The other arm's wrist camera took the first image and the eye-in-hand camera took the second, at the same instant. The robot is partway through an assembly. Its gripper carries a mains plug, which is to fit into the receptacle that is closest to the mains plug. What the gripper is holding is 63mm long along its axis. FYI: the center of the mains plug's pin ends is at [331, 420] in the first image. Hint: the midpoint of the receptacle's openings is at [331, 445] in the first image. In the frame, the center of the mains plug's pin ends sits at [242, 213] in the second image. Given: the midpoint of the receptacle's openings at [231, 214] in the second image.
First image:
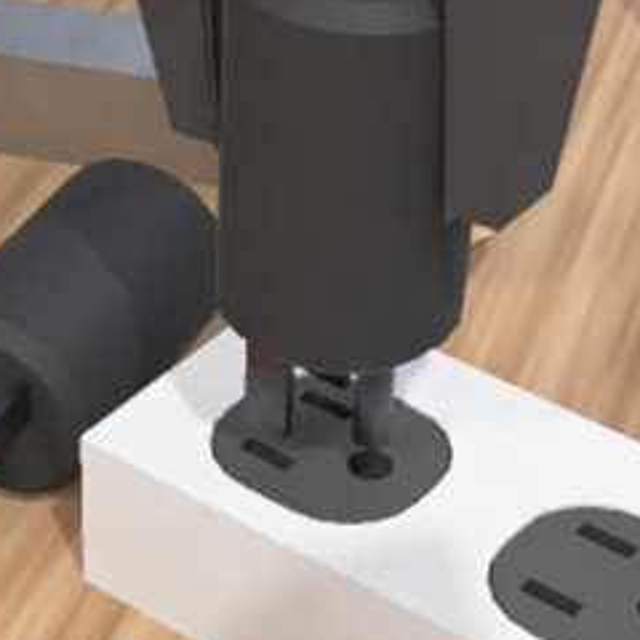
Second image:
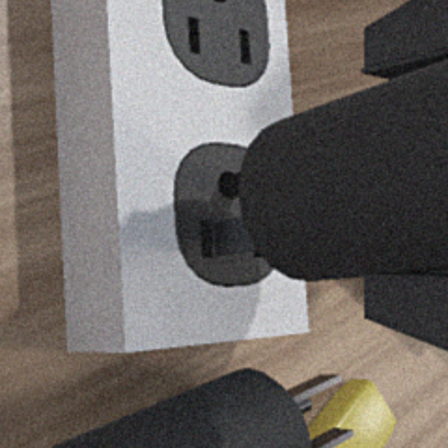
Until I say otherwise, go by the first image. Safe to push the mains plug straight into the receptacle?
Yes. It's lined up and straight, so guide it straight in.
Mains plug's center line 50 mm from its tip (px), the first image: [356, 59]
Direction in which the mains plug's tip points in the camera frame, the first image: [-0.02, 0.77, 0.63]
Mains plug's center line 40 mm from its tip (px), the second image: [396, 179]
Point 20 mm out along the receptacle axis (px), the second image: [297, 198]
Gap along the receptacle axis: 4 mm
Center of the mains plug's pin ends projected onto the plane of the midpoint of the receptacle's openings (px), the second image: [230, 216]
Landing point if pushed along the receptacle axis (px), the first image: [329, 443]
